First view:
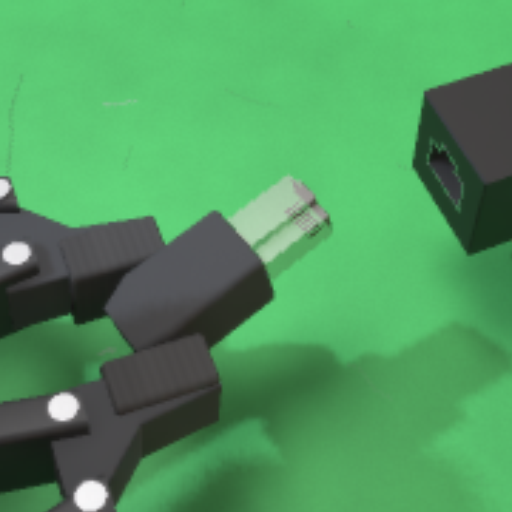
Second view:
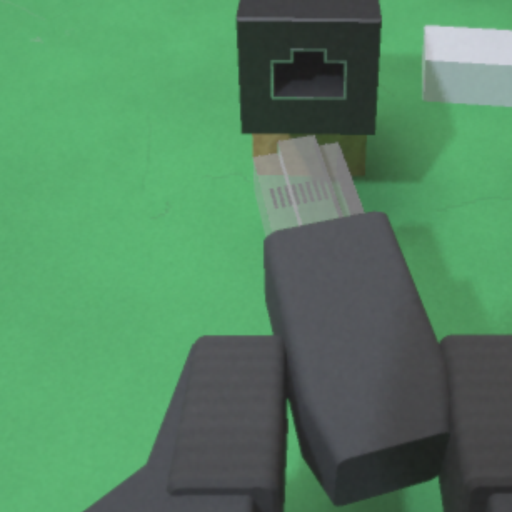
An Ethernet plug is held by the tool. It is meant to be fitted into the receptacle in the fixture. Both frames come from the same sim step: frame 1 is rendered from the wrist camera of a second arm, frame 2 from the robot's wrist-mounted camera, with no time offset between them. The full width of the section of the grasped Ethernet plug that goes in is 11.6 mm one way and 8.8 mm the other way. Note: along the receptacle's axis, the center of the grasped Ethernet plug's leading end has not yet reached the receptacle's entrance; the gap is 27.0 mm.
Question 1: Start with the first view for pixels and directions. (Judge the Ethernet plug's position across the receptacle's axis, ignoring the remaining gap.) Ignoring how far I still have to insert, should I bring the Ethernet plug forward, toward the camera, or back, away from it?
I should bring it back.
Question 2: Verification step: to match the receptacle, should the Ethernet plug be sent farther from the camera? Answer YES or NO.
YES
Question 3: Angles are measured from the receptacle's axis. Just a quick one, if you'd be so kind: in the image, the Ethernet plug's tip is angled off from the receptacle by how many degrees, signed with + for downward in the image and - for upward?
-18°
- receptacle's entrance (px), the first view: (445, 174)
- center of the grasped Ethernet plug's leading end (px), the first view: (311, 203)
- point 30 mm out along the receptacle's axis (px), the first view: (299, 224)
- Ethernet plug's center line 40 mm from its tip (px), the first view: (131, 340)
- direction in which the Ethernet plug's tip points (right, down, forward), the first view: [0.78, -0.56, 0.26]
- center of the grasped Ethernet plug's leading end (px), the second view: (295, 165)
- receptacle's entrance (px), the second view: (308, 80)
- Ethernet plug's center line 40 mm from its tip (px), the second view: (388, 464)
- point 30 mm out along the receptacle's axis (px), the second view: (305, 197)
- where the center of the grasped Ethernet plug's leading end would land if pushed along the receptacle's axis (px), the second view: (300, 63)
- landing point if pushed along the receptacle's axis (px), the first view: (443, 158)
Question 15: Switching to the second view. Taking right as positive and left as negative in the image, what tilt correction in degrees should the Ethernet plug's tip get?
15°
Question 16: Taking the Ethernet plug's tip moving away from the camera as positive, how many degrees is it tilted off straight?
-10°
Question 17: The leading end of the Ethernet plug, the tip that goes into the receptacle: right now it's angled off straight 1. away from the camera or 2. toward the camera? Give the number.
2
